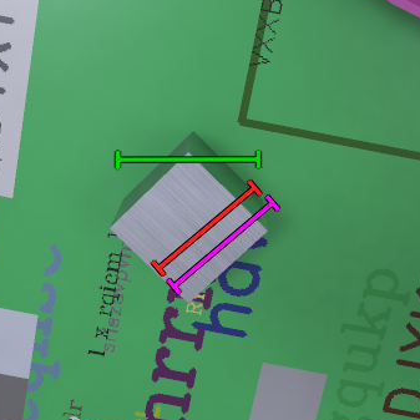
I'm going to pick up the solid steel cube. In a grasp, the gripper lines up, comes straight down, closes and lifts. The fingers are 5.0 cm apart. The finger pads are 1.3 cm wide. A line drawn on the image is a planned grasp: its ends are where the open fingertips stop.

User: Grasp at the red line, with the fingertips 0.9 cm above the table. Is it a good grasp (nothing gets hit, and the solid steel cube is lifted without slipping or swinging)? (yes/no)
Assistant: yes
